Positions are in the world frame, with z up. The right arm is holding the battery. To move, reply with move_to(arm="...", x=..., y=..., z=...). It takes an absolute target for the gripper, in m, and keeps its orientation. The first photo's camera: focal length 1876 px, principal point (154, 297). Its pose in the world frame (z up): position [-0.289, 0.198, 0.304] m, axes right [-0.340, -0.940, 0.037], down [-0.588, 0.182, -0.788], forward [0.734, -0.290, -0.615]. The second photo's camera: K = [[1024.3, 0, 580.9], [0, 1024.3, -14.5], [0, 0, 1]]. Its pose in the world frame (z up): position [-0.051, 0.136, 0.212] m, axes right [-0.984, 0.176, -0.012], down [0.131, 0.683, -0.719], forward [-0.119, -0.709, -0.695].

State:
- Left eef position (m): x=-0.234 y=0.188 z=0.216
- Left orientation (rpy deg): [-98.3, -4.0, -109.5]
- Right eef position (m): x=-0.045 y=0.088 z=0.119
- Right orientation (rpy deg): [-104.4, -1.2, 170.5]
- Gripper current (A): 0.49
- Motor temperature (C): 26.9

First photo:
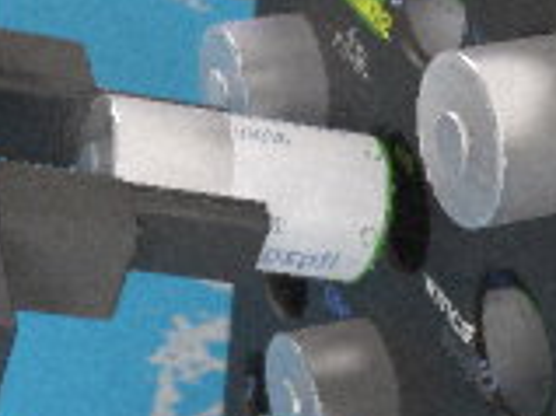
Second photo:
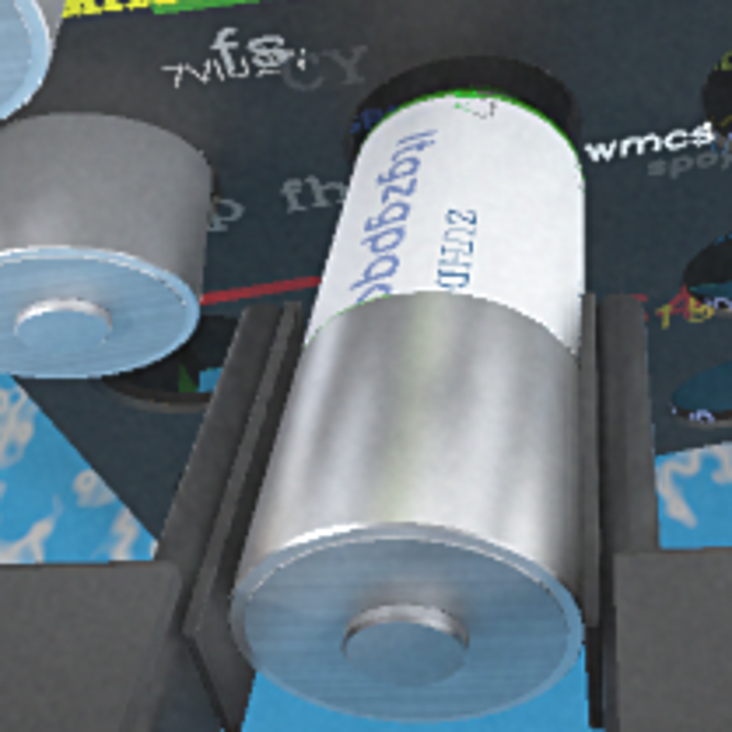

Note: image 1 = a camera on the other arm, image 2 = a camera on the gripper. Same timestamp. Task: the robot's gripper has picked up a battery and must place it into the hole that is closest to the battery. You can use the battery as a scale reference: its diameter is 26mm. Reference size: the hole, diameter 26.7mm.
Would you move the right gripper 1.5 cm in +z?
move_to(arm="right", x=-0.045, y=0.088, z=0.134)
